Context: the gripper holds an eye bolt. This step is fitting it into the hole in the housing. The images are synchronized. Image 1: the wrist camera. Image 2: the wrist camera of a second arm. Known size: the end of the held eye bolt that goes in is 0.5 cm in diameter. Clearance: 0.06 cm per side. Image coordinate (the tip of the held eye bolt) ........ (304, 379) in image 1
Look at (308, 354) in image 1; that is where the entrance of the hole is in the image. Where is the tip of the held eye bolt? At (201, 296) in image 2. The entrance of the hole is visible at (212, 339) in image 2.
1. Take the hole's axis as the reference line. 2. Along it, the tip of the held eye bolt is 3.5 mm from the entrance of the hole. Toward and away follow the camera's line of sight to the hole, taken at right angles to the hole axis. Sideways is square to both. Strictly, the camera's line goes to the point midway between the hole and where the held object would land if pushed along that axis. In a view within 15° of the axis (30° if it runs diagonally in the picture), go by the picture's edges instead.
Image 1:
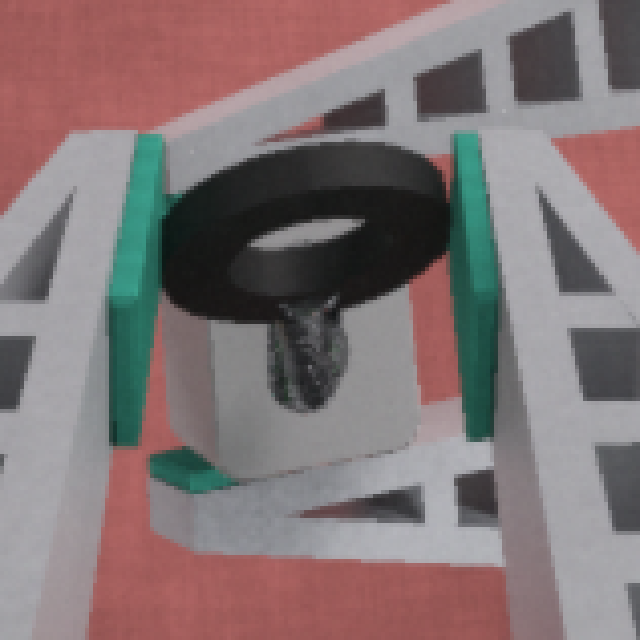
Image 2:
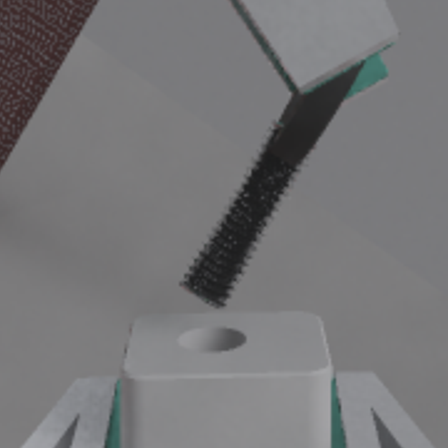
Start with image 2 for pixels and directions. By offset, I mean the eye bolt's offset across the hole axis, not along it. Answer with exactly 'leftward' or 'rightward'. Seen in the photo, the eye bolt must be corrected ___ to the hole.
rightward
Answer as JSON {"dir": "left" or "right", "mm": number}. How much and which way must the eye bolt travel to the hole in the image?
{"dir": "right", "mm": 1.0}
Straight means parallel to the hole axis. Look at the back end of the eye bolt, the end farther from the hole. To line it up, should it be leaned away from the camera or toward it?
Toward it
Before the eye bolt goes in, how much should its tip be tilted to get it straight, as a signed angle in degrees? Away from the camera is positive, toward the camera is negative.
+12°
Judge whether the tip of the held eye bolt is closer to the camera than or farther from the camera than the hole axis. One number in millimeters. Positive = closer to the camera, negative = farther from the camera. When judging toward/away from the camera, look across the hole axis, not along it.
-1.4
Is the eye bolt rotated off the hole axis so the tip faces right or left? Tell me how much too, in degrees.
30° left
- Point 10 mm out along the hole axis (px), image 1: (350, 373)
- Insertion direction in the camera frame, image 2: [-0.01, 0.99, 0.12]
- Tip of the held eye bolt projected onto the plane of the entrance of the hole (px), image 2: (201, 333)
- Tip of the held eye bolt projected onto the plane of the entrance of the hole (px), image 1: (290, 372)
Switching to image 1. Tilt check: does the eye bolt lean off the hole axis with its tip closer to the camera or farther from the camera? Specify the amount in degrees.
27° farther
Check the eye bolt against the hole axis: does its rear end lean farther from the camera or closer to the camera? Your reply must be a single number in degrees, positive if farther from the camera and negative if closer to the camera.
-27
